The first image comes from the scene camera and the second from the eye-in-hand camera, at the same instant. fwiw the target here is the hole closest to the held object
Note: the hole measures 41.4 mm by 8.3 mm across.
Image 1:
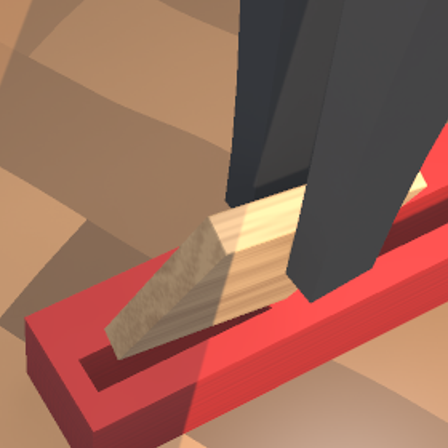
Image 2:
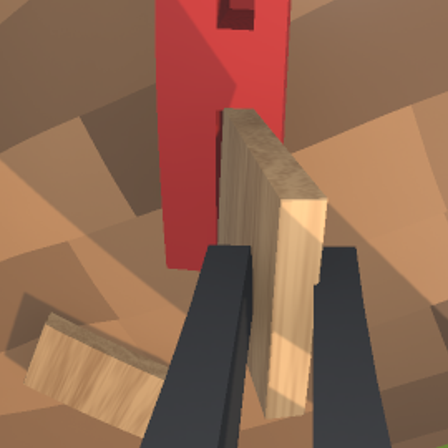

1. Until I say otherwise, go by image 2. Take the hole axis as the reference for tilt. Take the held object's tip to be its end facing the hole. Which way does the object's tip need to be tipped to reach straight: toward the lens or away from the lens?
Toward the lens, by 11.5°.
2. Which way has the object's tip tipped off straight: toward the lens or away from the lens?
Away from the lens, by 11.5°.
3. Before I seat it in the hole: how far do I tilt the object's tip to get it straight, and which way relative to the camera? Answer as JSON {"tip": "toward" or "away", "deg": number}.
{"tip": "toward", "deg": 11.5}
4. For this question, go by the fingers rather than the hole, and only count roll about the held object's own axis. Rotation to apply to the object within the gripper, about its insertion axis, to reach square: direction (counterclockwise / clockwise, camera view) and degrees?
counterclockwise, 4.9°
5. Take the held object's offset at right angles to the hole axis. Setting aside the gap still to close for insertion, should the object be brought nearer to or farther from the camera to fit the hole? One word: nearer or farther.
farther
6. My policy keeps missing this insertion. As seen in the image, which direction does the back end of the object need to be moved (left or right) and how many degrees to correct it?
Left, 13.9 degrees
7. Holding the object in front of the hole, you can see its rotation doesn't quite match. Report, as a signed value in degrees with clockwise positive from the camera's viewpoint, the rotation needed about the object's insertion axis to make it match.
-2.7 degrees
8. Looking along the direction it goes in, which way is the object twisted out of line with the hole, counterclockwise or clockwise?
It's twisted 2.7° clockwise out of line.
